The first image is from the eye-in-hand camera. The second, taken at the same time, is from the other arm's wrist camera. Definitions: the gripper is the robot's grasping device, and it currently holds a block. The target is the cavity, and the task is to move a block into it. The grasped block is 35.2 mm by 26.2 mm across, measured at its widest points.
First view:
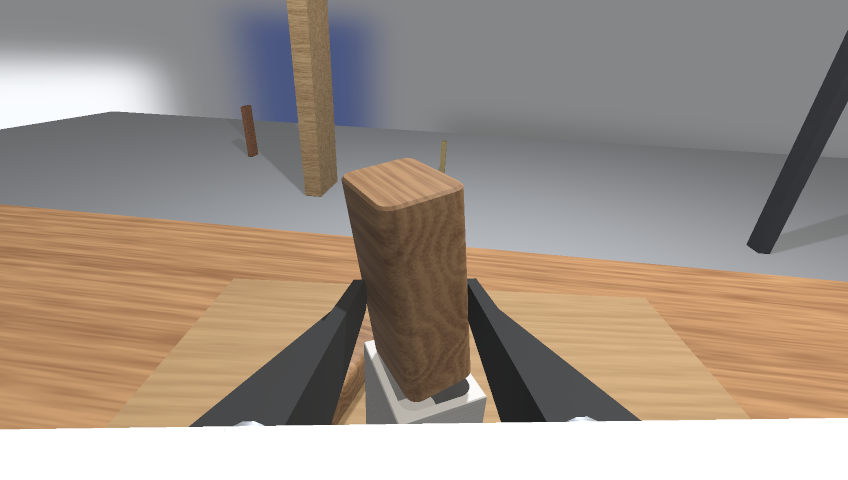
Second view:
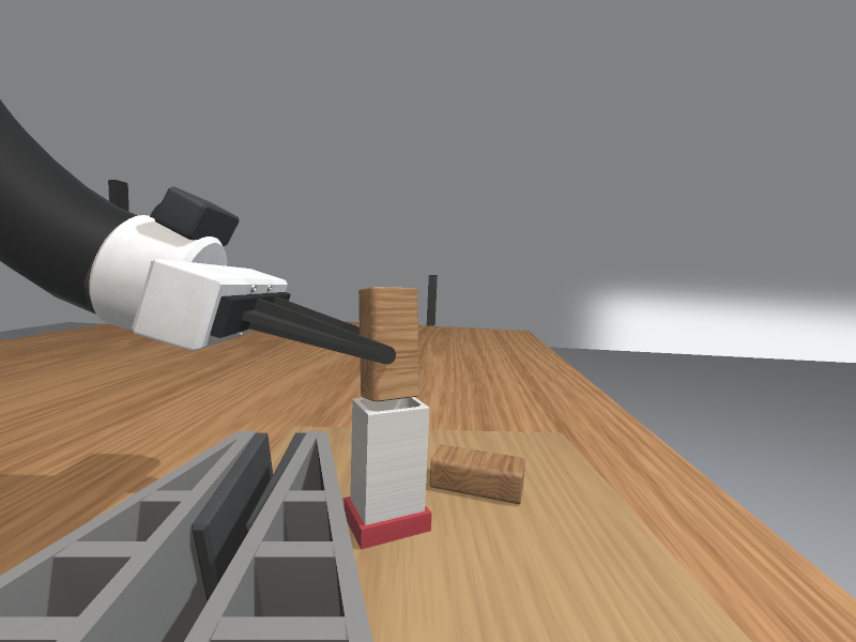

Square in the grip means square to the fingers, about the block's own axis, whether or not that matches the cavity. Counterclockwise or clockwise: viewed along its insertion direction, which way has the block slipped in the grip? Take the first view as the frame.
It has slipped counterclockwise in the grip.
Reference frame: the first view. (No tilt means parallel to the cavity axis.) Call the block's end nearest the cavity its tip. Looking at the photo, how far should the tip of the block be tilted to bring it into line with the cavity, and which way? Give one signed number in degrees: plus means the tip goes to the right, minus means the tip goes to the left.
-7°
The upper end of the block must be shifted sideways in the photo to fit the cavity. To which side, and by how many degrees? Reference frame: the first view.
Right, 7°
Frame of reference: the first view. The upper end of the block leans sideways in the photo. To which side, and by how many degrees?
Left, 7°
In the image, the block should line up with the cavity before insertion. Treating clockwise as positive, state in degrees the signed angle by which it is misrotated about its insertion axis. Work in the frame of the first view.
-6°
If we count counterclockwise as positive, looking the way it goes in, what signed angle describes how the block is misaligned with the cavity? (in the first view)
6°
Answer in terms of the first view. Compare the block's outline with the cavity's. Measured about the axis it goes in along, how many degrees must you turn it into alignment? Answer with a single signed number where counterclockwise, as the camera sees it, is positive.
-6 degrees
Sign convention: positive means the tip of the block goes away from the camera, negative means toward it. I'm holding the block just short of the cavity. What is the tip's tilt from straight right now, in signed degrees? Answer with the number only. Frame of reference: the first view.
4
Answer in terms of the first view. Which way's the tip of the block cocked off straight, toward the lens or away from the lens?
Away
